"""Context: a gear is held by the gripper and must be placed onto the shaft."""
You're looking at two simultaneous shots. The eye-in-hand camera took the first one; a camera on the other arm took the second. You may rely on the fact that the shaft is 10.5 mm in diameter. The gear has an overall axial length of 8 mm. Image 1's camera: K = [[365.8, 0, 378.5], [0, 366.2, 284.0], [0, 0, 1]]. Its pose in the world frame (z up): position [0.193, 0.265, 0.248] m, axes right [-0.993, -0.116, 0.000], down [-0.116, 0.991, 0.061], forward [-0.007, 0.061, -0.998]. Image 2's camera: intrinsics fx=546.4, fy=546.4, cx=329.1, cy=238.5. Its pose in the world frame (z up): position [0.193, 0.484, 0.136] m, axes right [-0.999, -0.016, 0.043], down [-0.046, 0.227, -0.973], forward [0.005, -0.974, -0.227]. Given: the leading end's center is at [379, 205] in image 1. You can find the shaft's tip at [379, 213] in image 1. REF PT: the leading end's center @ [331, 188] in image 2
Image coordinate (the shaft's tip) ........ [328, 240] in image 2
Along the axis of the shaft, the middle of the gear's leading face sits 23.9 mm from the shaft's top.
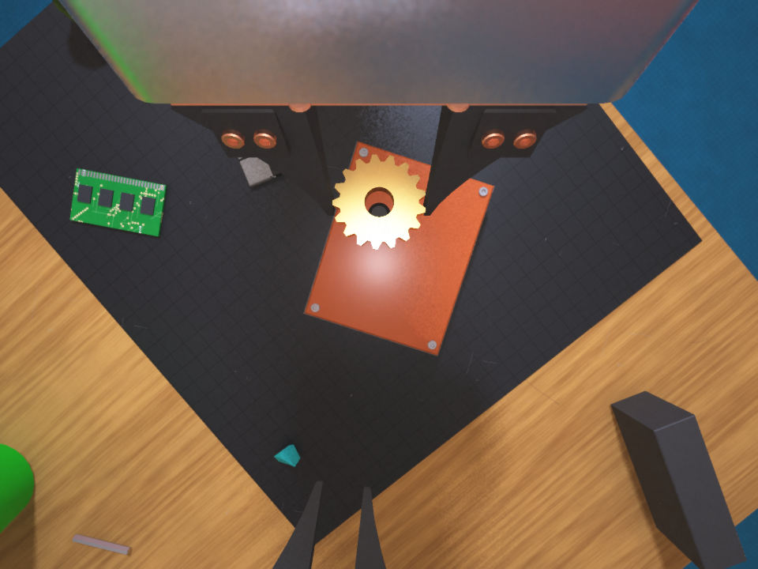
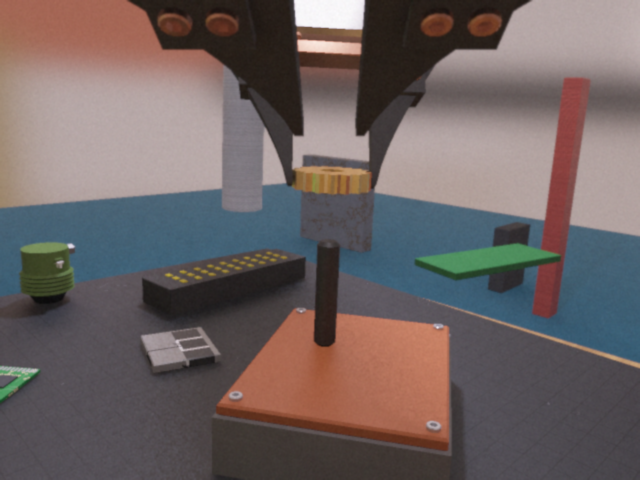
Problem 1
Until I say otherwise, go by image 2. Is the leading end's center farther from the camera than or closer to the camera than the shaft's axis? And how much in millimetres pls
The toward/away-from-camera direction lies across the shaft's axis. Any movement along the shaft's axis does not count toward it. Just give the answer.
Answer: Farther, 0.1 mm
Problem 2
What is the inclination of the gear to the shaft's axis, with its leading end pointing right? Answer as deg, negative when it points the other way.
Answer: 0
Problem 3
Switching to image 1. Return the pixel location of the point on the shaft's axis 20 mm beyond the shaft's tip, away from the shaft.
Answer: [379, 207]
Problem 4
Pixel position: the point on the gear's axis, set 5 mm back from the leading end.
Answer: [379, 203]
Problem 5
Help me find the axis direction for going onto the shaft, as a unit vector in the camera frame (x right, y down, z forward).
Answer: [0.00, -0.06, 1.00]
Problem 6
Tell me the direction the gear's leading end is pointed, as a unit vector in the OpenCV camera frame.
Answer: [0.00, -0.06, 1.00]
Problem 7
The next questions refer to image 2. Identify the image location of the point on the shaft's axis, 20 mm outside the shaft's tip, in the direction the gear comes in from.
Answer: [330, 197]
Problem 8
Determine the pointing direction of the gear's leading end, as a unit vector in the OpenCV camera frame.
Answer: [-0.04, 0.97, 0.23]
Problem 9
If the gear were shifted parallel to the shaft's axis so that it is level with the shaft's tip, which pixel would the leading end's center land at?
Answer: [328, 240]
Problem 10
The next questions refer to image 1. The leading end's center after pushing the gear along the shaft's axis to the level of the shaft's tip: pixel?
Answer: [379, 213]
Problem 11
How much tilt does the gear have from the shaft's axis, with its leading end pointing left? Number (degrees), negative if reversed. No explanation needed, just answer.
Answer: 0
